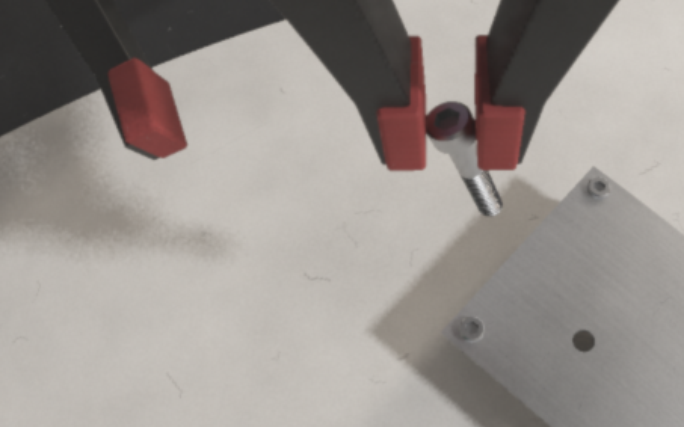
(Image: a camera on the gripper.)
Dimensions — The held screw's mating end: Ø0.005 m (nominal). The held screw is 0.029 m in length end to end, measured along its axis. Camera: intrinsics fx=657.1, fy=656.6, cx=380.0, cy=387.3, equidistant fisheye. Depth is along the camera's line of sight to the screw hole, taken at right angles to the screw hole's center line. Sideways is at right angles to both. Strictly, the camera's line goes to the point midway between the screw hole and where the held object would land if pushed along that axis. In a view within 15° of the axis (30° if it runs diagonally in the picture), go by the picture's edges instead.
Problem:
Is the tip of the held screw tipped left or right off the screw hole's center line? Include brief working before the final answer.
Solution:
Tip at [490, 205]
20 mm back along its center line: [462, 150]
If it were straight, that would be at [495, 148]
The difference has a component of 30.9 px left
At about 6.05 px/mm, that's 30.9 / 6.05 = 5.1 mm
Its top leans asin(5.1 / 20) = 15° that way, so its tip points right
Answer: right
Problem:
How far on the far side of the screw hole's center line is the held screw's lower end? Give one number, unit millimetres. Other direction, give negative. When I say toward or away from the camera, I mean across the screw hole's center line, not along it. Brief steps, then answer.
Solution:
Tip at [490, 205], screw hole at [583, 340]
Gap along the axis ≈ 44.1 mm
Pushed straight in, it lands at [481, 289]
Its miss has a component of 13.7 px away from the camera
Scale that way ≈ 3.73 px/mm
Offset = 13.7 / 3.73 = 3.7 mm
Answer: +3.7
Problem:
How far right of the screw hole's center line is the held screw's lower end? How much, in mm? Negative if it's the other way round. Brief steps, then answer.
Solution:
Tip at [490, 205], screw hole at [583, 340]
Gap along the axis ≈ 44.1 mm
Pushed straight in, it lands at [481, 289]
Its miss has a component of 113.4 px left
Scale that way ≈ 3.98 px/mm
Offset = 113.4 / 3.98 = 28.5 mm
Answer: -28.5
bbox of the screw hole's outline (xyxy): [572, 329, 595, 352]
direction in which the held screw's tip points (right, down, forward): [0.37, 0.22, 0.90]
